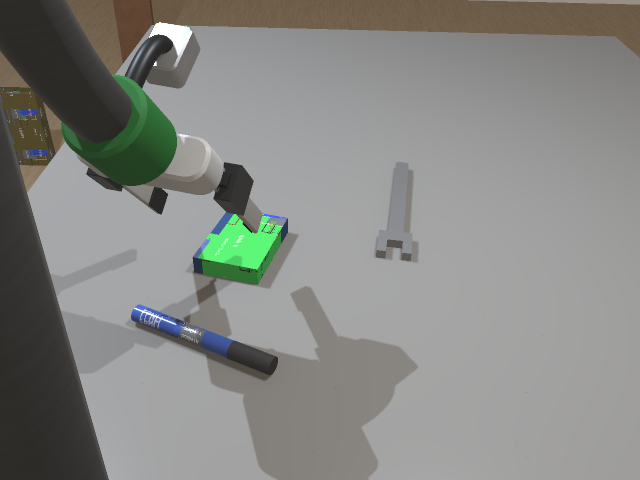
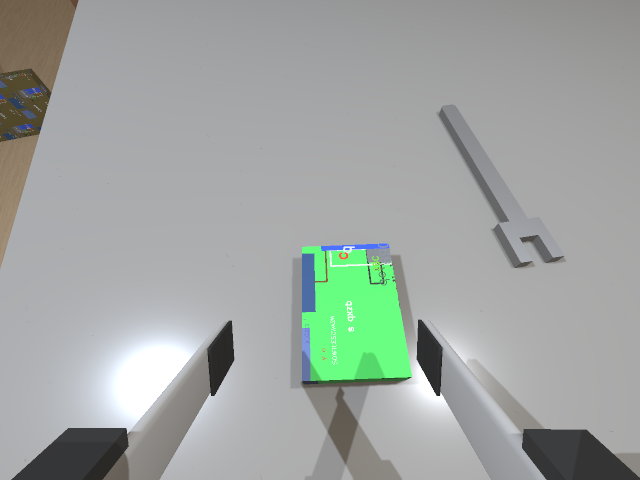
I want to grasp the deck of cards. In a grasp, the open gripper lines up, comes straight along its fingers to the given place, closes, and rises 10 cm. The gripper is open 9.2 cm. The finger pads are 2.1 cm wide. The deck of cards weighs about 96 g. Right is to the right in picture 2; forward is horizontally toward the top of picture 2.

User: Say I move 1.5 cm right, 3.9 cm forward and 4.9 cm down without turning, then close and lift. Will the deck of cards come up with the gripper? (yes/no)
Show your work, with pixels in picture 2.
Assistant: Open fingertips: (281, 299) and (411, 298)
Their height above the table: 1.6 cm
Way in: clear.
The fingers overlap it by 1.3 cm from their tips.
Width at the pads: 6.6 cm
Once gripped, the pads press on it head-on.
Weight: about 96 g
Center of mass: (349, 308)
The pads can hold that.
Answer: yes

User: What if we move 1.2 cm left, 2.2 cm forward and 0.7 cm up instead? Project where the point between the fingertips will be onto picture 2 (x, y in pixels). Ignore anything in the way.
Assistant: (300, 293)

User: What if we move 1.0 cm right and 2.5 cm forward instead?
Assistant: (343, 291)

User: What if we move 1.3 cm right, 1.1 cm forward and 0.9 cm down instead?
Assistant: (349, 323)

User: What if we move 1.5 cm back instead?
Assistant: (324, 372)

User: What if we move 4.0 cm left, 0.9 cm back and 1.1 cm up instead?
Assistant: (236, 356)

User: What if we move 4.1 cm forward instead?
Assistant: (324, 266)

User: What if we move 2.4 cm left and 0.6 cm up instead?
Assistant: (275, 337)

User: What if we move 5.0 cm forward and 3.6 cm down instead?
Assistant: (324, 277)
